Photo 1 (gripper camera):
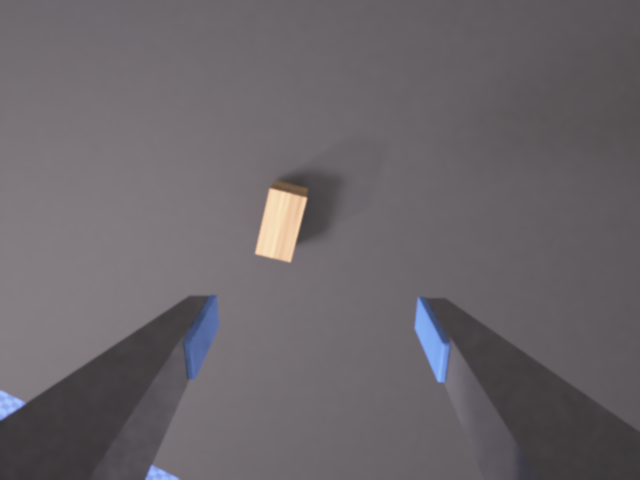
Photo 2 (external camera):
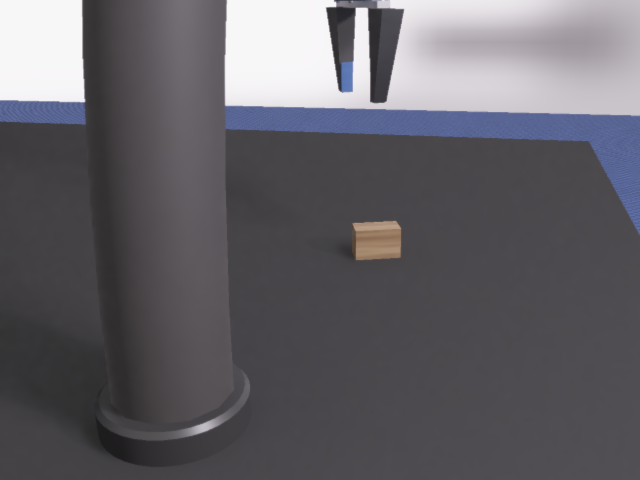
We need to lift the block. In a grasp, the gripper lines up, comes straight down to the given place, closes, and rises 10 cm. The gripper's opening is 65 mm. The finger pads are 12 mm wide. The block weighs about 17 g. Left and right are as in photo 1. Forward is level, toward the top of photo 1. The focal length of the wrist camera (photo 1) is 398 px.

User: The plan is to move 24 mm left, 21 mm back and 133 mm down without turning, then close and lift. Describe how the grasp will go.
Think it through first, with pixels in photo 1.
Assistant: Open fingertips: [233, 241] and [331, 242]
Their height above the table: 13 mm
Way in: clear.
The fingers overlap it by 16 mm from their tips.
Width at the pads: 23 mm
Once gripped, the pads press on it about 5° from head-on.
Weight: about 17 g
Center of mass: [282, 220], 17 mm horizontally from the middle of where it's gripped
The pads can hold that.
Answer: It's held firmly, and lifts cleanly.

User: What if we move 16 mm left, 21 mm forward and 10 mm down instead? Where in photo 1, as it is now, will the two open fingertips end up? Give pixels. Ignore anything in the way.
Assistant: [171, 239] and [365, 241]

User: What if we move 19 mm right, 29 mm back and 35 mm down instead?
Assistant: [287, 331] and [436, 332]

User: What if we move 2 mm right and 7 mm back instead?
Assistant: [225, 328] and [419, 330]

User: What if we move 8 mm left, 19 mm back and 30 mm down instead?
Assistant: [219, 316] and [376, 317]
